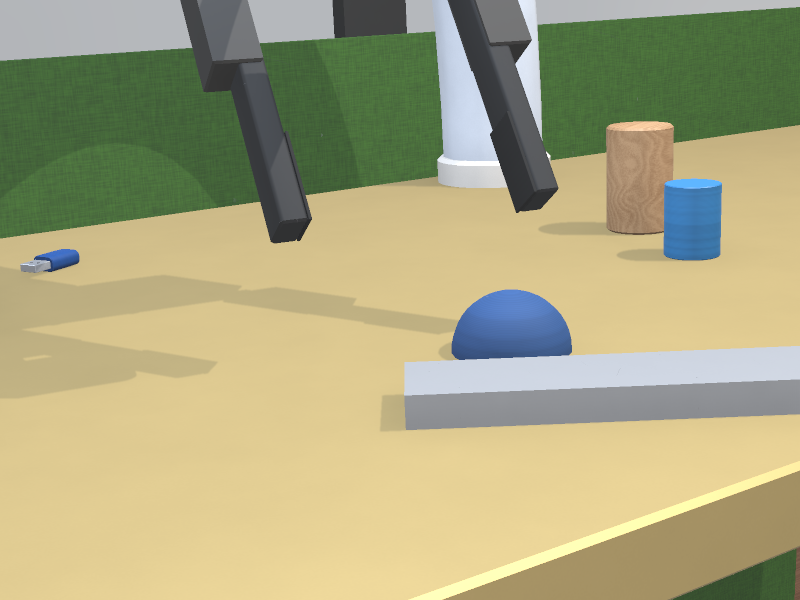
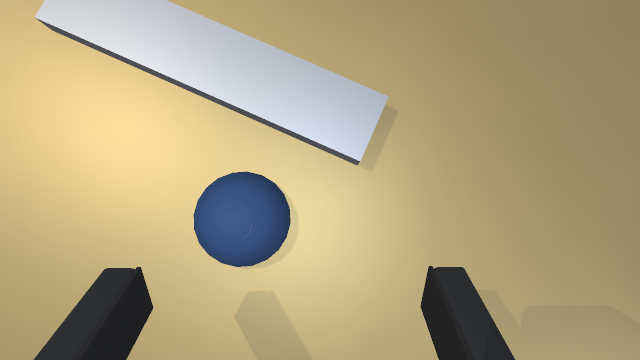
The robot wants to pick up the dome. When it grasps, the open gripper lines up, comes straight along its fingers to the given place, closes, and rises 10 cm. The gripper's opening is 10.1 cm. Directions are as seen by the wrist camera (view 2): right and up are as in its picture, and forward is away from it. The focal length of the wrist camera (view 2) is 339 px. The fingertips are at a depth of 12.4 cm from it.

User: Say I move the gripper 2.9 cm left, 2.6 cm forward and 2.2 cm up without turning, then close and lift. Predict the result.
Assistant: The fingers miss it, and close on air.

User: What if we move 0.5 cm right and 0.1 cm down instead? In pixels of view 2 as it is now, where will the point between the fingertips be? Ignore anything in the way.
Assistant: [299, 289]

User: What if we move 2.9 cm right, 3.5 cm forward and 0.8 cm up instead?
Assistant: [356, 246]
